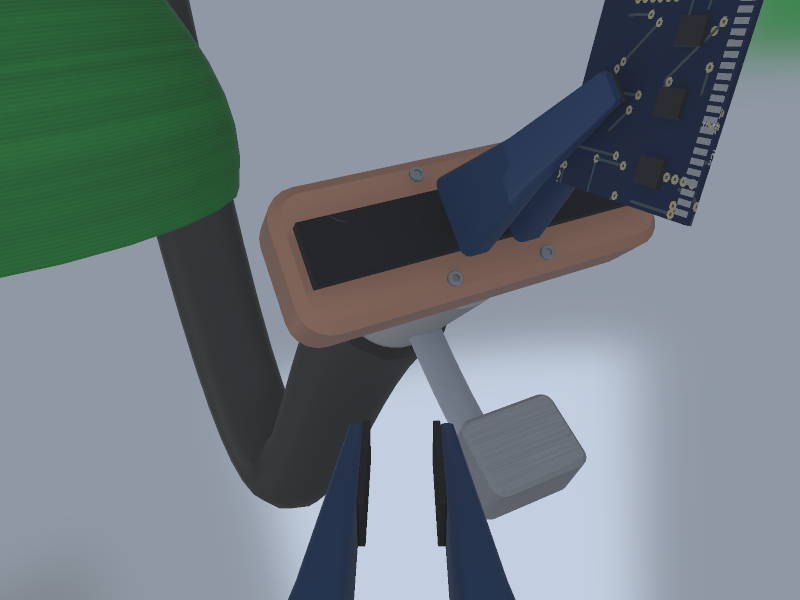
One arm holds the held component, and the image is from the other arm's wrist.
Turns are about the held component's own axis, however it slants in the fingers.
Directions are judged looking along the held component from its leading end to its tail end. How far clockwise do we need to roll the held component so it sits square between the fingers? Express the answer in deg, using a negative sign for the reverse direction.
-20
